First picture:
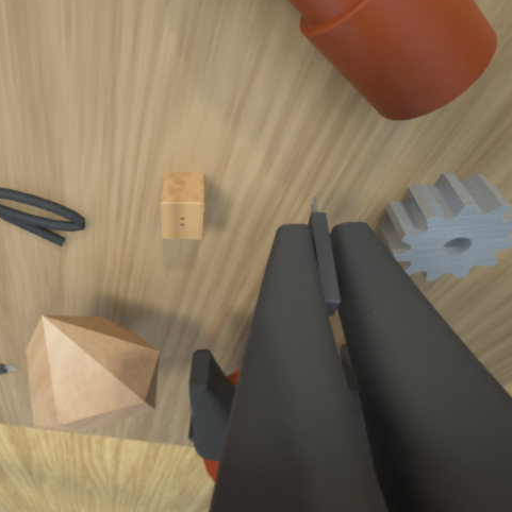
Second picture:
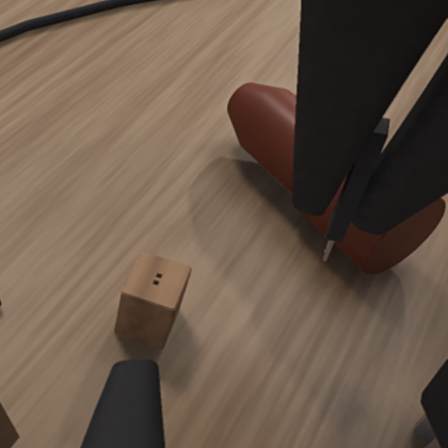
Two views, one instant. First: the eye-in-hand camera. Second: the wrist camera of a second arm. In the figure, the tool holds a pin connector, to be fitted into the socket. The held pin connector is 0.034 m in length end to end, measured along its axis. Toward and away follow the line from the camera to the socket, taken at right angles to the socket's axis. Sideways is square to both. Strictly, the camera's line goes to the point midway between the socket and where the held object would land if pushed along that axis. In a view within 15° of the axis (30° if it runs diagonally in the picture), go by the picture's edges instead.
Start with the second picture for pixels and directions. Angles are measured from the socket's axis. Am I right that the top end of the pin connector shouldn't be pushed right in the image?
No

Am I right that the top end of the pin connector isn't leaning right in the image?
Yes

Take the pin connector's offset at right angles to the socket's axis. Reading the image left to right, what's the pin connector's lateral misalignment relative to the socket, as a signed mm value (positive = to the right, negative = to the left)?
+34 mm

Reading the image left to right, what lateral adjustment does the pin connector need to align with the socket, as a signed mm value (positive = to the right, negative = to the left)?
-34 mm

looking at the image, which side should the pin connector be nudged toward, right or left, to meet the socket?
left

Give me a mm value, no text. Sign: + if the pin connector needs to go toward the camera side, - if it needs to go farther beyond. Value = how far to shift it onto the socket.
17

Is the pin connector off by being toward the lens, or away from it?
Away from the lens, 17 mm.
